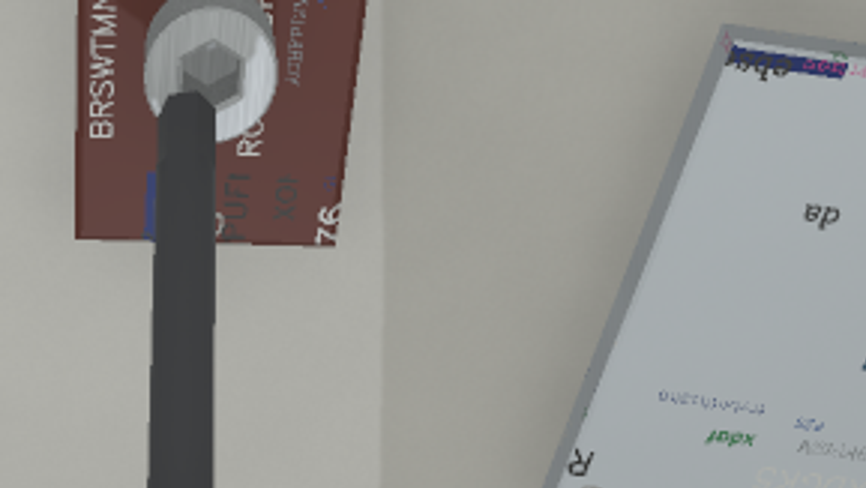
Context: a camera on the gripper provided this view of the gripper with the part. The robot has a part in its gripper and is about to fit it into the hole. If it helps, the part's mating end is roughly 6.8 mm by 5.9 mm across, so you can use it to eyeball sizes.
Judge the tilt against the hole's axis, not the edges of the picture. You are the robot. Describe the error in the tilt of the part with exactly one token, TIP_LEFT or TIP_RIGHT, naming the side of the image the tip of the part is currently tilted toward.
TIP_RIGHT
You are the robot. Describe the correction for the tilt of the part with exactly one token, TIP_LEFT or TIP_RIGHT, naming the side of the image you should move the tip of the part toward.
TIP_LEFT
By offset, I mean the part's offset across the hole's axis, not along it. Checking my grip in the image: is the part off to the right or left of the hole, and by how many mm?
Left, 3 mm
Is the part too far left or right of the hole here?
left
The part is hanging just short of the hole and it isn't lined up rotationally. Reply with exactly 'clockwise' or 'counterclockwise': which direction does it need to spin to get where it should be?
counterclockwise
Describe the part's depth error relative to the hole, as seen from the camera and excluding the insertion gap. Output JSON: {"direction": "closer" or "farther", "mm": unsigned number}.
{"direction": "farther", "mm": 3}
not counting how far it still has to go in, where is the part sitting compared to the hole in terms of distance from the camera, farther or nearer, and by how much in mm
farther, 3 mm
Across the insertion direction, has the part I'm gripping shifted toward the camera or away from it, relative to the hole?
It has shifted away from the camera.
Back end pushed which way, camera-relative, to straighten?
Toward the camera.
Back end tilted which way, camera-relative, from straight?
Away from the camera.
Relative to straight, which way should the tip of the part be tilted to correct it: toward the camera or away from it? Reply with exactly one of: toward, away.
away
